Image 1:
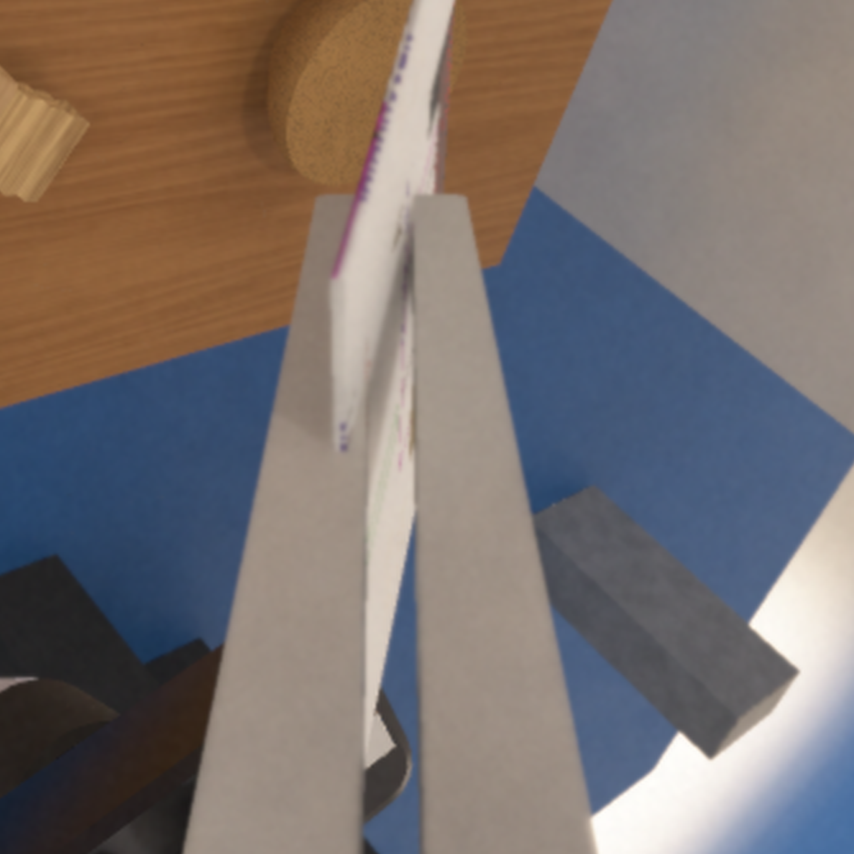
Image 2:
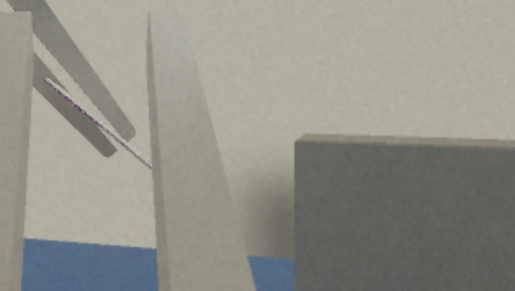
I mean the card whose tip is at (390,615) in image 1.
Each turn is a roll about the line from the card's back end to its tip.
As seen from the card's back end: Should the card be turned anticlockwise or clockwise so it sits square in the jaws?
Anticlockwise
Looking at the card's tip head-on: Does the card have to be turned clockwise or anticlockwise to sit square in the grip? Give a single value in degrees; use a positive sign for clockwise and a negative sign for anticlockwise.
10
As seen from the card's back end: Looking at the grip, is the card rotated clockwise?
Yes
